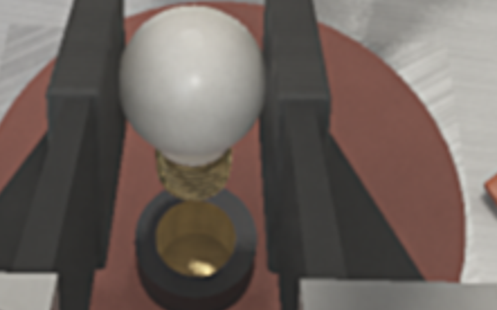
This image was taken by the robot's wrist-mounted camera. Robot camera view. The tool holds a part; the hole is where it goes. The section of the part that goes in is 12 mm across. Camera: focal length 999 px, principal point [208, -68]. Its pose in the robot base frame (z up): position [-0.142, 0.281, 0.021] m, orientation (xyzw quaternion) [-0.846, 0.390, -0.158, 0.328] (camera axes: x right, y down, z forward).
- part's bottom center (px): [193, 168]
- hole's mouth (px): [195, 237]
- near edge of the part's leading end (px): [193, 202]
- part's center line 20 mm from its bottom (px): [192, 101]
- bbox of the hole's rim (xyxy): [155, 200, 235, 275]
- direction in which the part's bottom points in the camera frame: [0.00, 0.66, 0.75]
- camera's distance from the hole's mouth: 16.9 cm
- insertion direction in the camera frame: [-0.01, 0.68, 0.73]
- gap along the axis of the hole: 0.011 m
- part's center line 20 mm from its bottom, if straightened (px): [194, 98]
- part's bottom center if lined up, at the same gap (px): [196, 204]
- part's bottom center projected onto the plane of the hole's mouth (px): [193, 201]
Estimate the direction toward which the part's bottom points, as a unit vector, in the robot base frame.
[0.02, 0.01, -1.00]
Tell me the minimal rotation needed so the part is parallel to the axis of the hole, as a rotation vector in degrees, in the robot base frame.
[0, 1, 0]
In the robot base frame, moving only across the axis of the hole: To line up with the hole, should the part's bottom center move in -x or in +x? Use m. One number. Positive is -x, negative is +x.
+0.004
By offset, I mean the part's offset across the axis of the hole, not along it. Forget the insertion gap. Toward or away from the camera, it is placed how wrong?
Too far away from the camera
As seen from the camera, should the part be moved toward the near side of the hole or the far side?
near
